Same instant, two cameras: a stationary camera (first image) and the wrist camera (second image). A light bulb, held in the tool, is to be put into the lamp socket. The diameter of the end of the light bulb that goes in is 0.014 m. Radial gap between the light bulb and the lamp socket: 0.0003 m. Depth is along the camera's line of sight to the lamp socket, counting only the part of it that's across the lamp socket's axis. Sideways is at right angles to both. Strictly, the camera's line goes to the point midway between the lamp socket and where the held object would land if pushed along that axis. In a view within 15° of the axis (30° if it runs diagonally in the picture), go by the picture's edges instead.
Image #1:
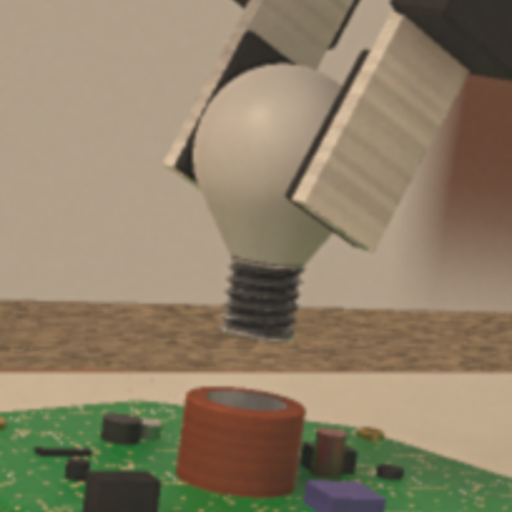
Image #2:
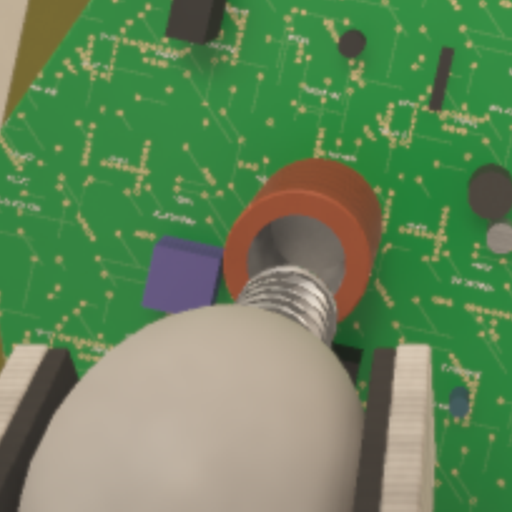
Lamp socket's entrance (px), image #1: [246, 400]
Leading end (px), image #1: [256, 334]
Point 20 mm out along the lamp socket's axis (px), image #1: [261, 290]
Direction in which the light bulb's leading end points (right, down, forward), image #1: [-0.13, 0.96, 0.23]
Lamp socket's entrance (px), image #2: [296, 263]
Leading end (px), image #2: [287, 313]
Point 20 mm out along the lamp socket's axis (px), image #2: [258, 335]
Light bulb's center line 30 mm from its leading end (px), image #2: [213, 472]
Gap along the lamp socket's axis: 12 mm
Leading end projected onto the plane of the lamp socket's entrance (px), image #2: [306, 274]
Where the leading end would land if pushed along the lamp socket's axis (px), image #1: [247, 398]
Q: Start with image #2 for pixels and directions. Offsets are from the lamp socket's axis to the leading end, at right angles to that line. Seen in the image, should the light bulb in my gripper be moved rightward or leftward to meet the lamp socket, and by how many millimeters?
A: Leftward, 2 mm
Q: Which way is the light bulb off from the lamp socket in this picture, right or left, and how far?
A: Right, 2 mm
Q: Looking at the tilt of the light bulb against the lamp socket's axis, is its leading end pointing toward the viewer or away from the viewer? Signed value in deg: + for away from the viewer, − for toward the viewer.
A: -1
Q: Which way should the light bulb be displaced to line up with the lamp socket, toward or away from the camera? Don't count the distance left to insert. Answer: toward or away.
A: toward
